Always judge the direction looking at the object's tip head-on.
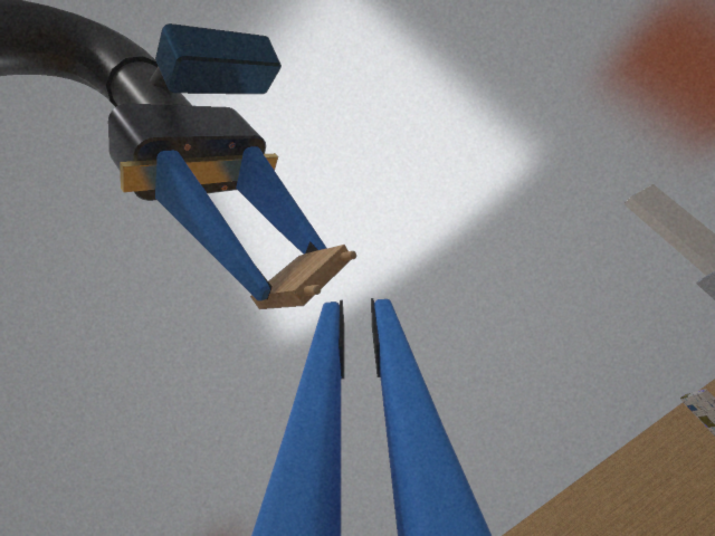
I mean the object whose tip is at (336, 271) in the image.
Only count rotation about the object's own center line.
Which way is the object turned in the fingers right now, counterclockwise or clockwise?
Counterclockwise
